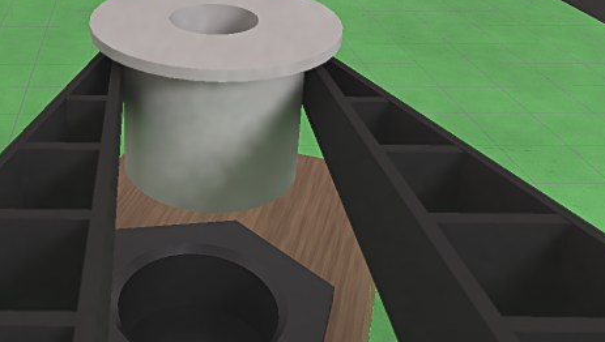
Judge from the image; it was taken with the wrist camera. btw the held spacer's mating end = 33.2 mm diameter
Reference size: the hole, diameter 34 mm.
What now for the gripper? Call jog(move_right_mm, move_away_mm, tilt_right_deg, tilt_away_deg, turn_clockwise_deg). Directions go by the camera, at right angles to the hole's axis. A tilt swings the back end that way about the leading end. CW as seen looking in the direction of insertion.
jog(-1.2, -0.3, 0, 1, 0)
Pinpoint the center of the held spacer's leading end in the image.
x=209, y=161
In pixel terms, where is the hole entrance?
x=197, y=298
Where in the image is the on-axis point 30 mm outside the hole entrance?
x=202, y=176
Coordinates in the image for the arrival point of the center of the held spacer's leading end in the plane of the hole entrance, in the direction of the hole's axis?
x=203, y=298
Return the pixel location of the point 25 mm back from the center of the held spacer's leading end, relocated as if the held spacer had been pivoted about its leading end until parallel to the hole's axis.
x=214, y=43
